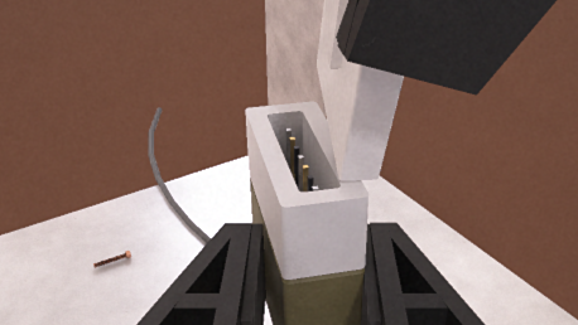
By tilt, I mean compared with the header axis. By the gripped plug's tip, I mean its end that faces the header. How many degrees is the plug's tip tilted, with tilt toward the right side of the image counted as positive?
-5.4°

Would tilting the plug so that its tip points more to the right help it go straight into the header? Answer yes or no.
yes

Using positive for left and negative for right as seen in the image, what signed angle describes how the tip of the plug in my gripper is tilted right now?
5.4°

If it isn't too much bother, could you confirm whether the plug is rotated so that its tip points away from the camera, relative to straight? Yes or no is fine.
Yes

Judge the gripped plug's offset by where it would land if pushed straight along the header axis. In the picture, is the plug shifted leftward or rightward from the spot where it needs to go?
It's shifted rightward.

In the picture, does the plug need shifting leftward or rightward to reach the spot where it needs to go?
It needs shifting leftward.

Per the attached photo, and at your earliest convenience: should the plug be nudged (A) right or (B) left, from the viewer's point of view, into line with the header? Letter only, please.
B

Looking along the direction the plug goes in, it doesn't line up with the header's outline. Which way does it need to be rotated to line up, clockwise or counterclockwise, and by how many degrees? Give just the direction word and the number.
counterclockwise 5.2

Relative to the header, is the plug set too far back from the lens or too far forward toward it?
Too far back from the lens, 1.5 mm.
